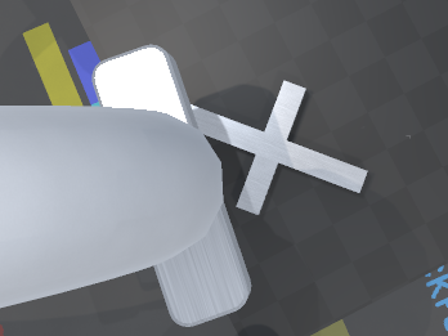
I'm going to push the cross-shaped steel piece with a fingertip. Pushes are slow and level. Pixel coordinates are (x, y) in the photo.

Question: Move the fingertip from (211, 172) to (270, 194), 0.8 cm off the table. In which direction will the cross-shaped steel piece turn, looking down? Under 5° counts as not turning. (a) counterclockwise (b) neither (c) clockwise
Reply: a
